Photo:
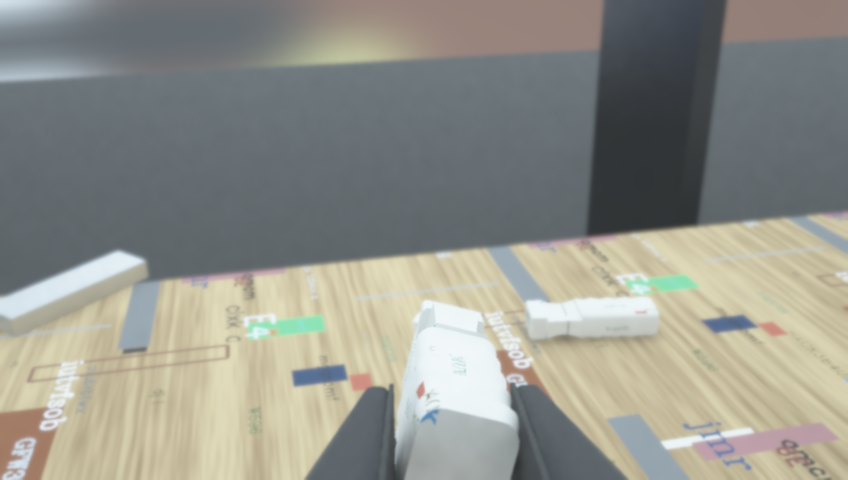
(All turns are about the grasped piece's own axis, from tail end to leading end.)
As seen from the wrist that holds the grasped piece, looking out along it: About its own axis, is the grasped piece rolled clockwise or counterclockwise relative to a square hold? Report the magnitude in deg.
15° clockwise
